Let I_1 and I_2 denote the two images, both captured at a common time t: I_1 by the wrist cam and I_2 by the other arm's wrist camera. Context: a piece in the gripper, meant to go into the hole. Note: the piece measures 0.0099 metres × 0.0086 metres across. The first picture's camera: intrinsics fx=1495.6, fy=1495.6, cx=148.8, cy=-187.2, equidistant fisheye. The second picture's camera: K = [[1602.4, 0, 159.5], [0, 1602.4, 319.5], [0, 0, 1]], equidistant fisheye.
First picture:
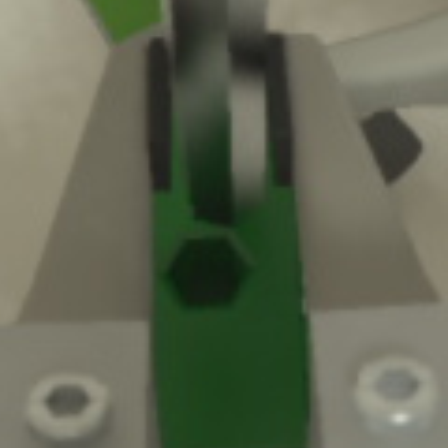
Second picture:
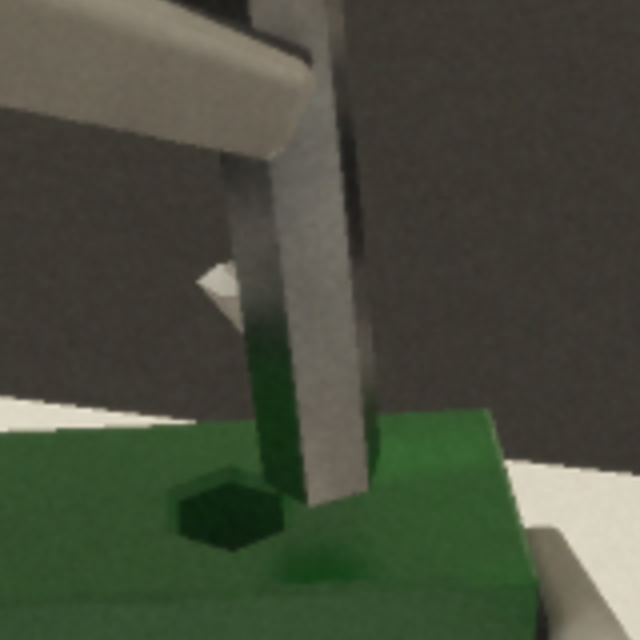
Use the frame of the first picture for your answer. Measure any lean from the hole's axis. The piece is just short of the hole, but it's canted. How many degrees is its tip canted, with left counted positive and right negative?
+3°
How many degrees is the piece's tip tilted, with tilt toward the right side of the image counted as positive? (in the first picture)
-3°
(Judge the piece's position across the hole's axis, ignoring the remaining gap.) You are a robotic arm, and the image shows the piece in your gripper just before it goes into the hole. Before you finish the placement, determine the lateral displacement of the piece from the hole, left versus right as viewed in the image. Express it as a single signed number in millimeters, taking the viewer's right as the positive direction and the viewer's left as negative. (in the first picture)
+4 mm
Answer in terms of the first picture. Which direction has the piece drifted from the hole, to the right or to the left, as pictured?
It has drifted to the right.
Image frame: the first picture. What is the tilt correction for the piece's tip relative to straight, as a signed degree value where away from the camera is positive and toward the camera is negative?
-5°
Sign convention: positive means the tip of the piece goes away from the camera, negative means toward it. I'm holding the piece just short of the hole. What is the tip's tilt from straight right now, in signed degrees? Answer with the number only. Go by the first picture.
5
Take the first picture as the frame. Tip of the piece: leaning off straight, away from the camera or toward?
Away
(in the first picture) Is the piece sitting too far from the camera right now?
Yes
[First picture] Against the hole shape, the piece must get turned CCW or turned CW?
CCW
